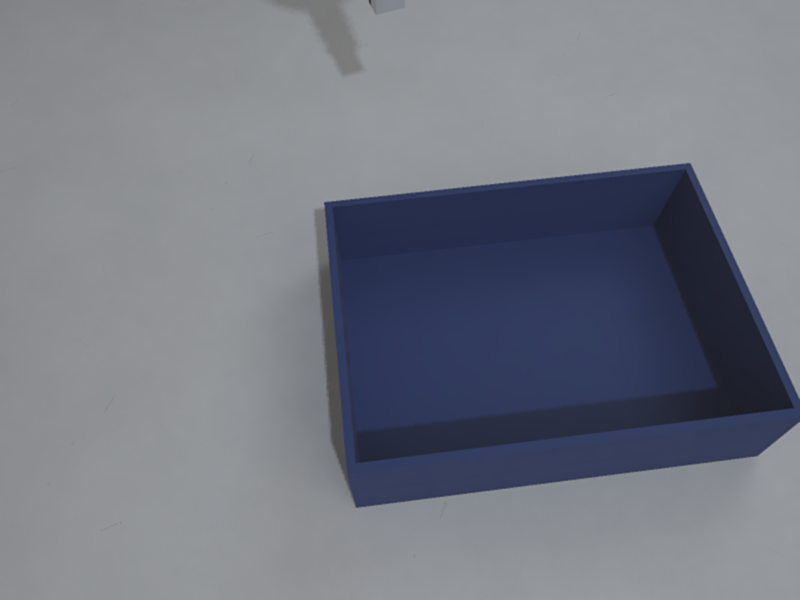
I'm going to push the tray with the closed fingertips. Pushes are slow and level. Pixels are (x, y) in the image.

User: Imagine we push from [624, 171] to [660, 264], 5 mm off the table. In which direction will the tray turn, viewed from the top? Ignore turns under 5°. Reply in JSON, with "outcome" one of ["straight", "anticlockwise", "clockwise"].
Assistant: {"outcome": "clockwise"}
